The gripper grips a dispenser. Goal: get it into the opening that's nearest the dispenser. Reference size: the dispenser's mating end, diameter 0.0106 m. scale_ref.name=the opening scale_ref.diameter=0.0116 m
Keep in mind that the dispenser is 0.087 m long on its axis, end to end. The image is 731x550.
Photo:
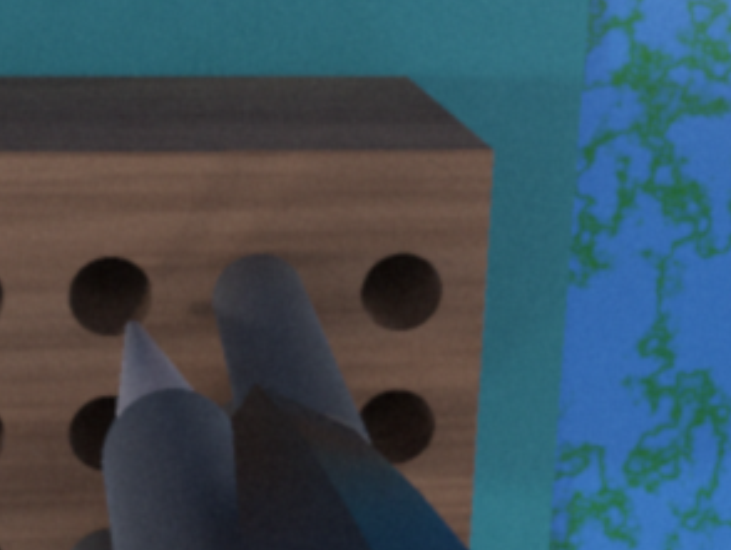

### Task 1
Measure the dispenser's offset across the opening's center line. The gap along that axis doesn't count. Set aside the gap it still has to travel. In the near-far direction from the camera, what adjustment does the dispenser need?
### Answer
Move it nearer the camera.
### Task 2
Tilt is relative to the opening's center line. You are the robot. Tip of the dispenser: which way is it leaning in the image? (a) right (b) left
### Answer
b
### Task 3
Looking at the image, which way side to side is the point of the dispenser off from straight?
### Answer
Left
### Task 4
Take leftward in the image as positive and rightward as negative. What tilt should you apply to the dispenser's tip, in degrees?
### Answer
-3°
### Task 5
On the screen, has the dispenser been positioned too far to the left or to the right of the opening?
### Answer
It has been positioned too far to the right.
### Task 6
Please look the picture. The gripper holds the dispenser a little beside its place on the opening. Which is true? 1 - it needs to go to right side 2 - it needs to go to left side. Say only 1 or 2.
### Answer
2
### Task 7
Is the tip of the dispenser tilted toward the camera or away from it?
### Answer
away
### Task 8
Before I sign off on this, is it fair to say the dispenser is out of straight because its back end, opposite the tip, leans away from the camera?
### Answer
No
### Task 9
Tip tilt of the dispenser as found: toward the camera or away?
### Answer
As found, the tip is tilted 10° away from the camera.
